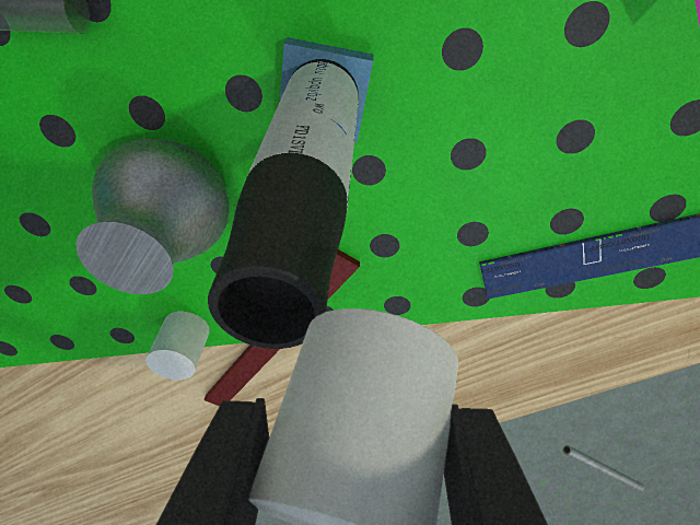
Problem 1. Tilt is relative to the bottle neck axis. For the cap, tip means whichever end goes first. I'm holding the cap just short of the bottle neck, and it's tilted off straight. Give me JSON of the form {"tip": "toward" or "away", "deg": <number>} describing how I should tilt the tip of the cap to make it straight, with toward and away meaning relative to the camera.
{"tip": "away", "deg": 15.3}

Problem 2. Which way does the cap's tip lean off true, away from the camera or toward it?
Toward

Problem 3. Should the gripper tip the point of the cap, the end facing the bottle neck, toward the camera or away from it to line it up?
Away from it

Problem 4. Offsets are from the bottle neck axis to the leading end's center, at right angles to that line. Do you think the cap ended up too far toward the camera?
Yes

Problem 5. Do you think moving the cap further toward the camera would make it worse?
Yes

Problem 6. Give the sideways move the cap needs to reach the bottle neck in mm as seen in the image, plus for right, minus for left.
-24.2 mm

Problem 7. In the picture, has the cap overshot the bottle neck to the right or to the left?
It has overshot to the right.

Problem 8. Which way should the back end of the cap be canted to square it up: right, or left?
It should be canted right.
